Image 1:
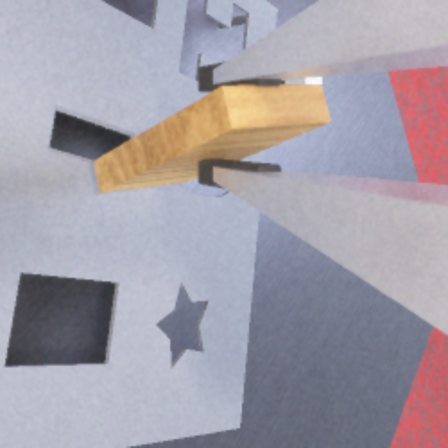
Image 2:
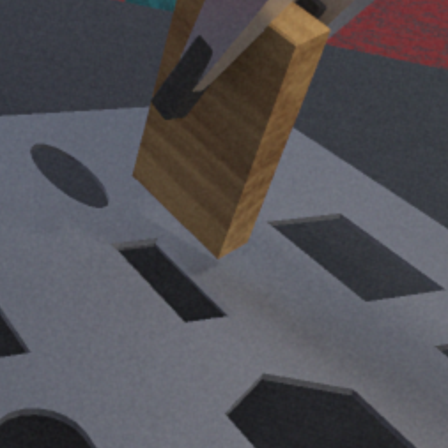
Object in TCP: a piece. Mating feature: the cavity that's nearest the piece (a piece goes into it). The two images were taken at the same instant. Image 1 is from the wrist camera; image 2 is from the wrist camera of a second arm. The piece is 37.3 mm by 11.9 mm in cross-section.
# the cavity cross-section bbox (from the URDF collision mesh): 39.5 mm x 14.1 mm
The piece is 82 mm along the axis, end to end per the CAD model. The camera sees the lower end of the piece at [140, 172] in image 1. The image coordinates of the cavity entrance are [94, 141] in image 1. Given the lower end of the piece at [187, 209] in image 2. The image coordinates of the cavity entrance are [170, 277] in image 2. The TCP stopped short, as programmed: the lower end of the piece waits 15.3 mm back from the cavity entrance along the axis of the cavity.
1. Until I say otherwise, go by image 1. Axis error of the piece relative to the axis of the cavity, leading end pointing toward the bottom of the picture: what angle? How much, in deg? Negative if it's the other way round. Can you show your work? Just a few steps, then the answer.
Leading end at [140, 172]
50 mm back along its center line: [216, 135]
If it were straight, that would be at [251, 170]
The difference has a component of 36.1 px toward the top of the picture
At about 3.11 px/mm, that's 36.1 / 3.11 = 11.6 mm
Its rear end leans asin(11.6 / 50) = 13° that way, so its leading end points toward the bottom of the picture
=> +13

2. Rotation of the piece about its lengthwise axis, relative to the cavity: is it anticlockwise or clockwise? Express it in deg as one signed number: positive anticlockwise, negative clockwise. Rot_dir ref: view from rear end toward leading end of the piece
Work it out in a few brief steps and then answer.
Across its leading end, its midline runs from [137, 158] to [143, 186]
Matched to the cavity, that would run from [141, 159] to [140, 186]
So it's rolled about 15° anticlockwise
=> +15

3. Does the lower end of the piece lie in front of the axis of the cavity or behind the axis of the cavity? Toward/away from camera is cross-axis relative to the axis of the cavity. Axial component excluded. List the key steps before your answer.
Image 1: leading end at [140, 172], cavity at [94, 141]
Image 2: leading end at [187, 209], cavity at [170, 277]
Let g be the gap along the axis, d the offset away from image 1's camera, and s the offset downward in image 1
s ≈ 12.6 mm
In image 1 it looks 16.4 mm out along the axis: 0.68 g + 0.73 d - 0.03 s = 16.4
In image 2 it looks 1.2 mm across the axis (right is positive): -0.78 d + 0.63 s = 1.2
Solving: g = 15.4 mm, d = 8.6 mm
=> Behind

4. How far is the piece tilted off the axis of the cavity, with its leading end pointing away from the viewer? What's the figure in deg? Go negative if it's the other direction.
+17

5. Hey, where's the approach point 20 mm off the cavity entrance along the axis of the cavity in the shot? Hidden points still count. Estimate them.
[132, 138]

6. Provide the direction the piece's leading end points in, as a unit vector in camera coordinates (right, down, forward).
[-0.55, 0.29, 0.79]

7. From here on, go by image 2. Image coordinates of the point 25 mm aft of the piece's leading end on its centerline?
[206, 151]

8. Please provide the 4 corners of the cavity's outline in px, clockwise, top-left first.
[115, 245], [156, 241], [229, 313], [185, 319]

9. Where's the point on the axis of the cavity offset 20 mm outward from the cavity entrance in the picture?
[182, 217]

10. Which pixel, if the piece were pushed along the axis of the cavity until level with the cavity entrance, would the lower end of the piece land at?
[178, 253]

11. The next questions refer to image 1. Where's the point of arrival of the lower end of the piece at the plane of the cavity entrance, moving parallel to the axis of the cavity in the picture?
[112, 173]

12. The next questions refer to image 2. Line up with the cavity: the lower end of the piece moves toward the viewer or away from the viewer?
Toward

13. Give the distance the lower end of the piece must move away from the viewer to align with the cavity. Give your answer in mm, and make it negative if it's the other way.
-15.3
